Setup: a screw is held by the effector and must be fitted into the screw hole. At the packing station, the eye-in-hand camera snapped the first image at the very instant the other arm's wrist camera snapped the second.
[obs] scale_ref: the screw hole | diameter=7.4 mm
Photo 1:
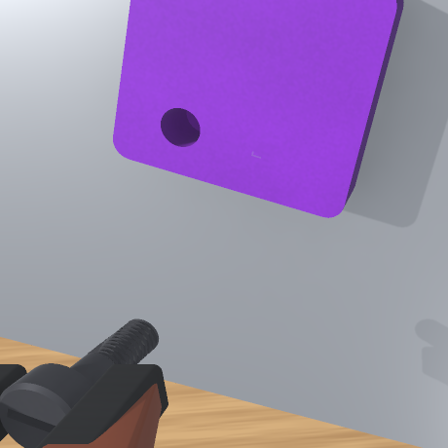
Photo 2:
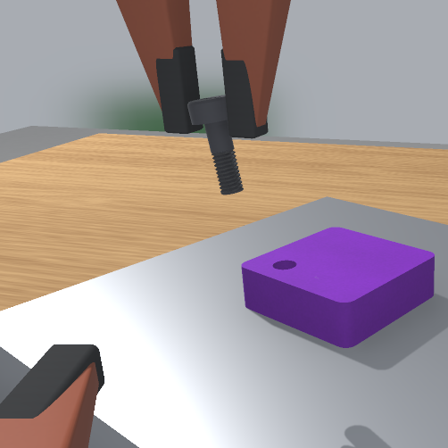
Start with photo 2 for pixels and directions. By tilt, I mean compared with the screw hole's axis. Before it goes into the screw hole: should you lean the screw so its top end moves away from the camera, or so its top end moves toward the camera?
toward
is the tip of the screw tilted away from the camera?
no
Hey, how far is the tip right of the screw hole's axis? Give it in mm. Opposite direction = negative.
-12.6
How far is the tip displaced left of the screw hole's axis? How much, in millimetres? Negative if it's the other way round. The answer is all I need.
+12.6
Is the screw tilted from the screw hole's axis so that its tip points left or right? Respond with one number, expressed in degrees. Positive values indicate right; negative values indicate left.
+8
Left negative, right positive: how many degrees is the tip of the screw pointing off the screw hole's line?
8°
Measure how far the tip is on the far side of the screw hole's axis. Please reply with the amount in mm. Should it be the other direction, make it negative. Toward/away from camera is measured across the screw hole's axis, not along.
-23.9
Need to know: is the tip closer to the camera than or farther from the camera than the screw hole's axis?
closer
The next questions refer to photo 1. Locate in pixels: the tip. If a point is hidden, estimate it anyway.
(142, 334)
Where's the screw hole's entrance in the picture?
(180, 127)
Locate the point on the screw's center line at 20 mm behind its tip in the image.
(55, 406)
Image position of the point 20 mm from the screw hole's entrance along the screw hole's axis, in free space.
(132, 152)
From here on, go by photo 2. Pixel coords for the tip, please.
(232, 191)
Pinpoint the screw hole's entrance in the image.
(284, 264)
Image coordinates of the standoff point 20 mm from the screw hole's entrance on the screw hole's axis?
(280, 203)
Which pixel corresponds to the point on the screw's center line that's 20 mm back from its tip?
(213, 113)
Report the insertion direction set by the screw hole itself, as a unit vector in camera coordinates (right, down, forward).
[0.02, 0.93, 0.36]
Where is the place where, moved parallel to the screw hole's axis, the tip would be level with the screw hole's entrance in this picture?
(243, 303)
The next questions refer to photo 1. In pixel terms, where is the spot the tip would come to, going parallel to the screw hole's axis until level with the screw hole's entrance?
(211, 259)
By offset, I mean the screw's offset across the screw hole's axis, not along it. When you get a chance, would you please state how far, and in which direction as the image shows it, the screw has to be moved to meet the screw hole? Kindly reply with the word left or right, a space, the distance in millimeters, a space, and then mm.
left 2.0 mm
